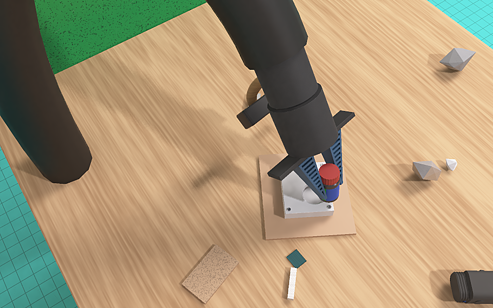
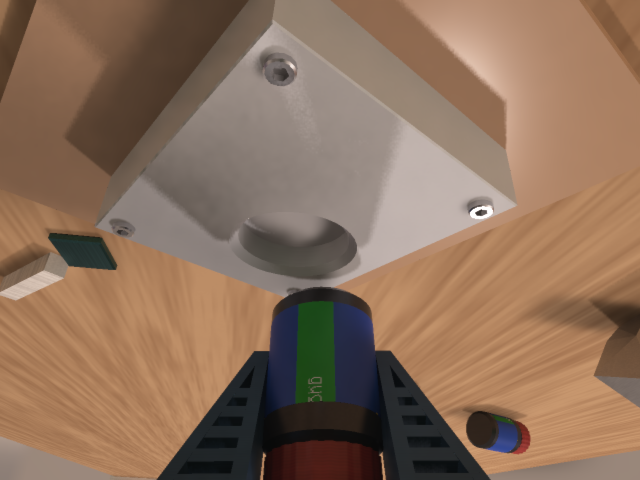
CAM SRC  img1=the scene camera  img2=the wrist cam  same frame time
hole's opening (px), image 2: (293, 247)
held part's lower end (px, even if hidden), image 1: (328, 195)
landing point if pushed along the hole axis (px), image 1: (327, 198)
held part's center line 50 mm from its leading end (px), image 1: (329, 171)
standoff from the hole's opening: 9.7 mm
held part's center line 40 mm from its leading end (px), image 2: (322, 466)
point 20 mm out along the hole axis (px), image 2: (287, 322)
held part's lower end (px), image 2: (322, 311)
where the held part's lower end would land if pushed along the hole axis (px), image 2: (323, 279)
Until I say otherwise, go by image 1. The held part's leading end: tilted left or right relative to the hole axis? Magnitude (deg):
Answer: right, 8°
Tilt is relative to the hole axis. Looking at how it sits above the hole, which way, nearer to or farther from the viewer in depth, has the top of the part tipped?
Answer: Away from the viewer
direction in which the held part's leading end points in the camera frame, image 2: [0.00, -0.75, 0.66]
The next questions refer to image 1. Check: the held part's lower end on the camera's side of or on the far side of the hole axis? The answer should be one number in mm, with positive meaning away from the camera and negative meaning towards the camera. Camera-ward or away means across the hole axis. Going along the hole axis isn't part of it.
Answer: -1.5
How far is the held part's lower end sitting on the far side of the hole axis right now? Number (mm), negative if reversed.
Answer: -1.5
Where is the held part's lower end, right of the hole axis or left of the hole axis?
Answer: right
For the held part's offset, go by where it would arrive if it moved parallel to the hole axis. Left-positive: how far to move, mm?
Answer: 19.0 mm
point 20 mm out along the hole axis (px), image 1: (315, 186)
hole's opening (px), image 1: (313, 193)
